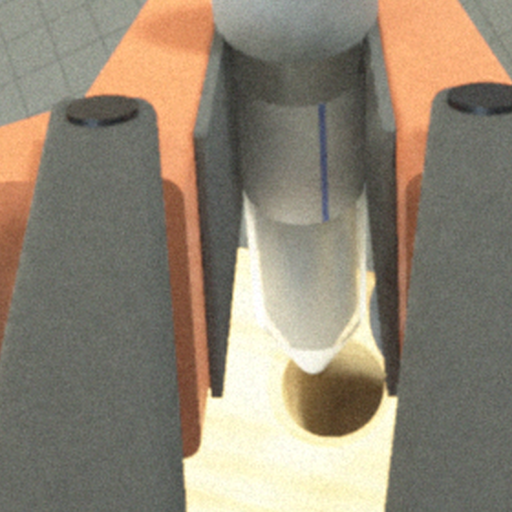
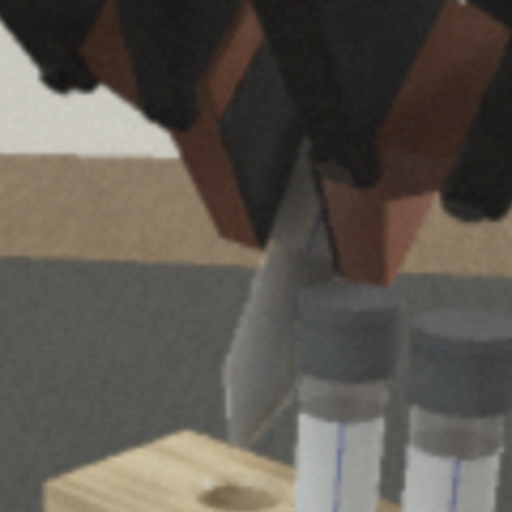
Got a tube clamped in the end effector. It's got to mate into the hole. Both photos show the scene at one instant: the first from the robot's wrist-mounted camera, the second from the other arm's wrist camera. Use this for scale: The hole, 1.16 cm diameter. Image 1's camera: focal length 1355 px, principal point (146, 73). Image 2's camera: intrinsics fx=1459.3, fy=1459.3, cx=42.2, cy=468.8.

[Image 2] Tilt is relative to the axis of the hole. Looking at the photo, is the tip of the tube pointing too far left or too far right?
It's pointing too far left.

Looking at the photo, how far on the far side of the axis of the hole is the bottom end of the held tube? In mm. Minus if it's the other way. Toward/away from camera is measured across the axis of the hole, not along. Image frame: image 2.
+0.1

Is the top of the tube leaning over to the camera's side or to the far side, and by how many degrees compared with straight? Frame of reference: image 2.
To the far side, 11 degrees.
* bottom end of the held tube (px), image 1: (313, 361)
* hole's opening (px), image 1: (330, 382)
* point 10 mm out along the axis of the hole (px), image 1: (310, 354)
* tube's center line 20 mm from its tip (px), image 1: (306, 241)
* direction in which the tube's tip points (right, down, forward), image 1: [0.11, 0.72, 0.69]
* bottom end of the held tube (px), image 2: (237, 445)
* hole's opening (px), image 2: (237, 492)
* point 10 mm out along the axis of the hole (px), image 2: (240, 428)
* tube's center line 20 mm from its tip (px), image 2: (284, 313)
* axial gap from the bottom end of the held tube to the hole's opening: 7.4 mm
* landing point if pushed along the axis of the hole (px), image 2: (235, 491)
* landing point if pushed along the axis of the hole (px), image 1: (327, 381)
